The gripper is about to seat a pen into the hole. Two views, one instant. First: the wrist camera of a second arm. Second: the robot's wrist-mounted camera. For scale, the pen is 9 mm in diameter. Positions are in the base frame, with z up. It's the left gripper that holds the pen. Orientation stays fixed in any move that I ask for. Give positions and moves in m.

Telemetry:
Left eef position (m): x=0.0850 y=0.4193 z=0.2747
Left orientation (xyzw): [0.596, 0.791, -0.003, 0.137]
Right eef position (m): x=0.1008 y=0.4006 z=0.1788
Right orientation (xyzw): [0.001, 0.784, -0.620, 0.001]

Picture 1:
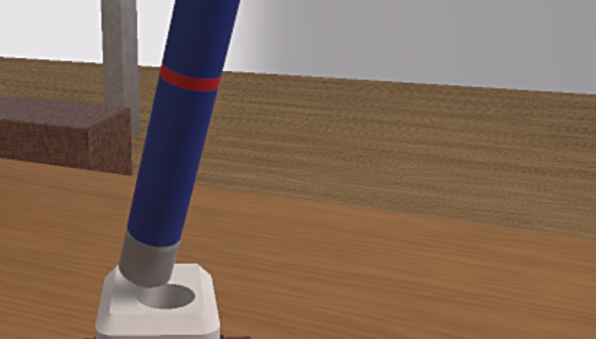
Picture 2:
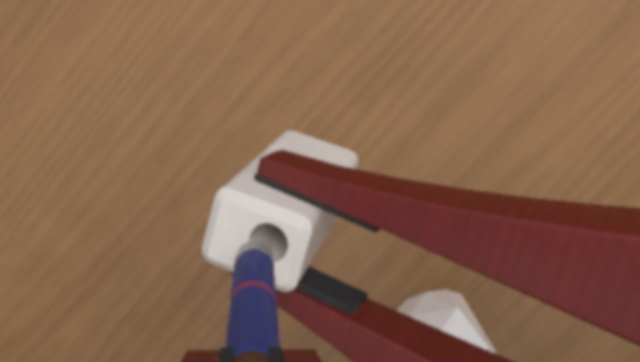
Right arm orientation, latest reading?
[0.001, 0.784, -0.620, 0.001]
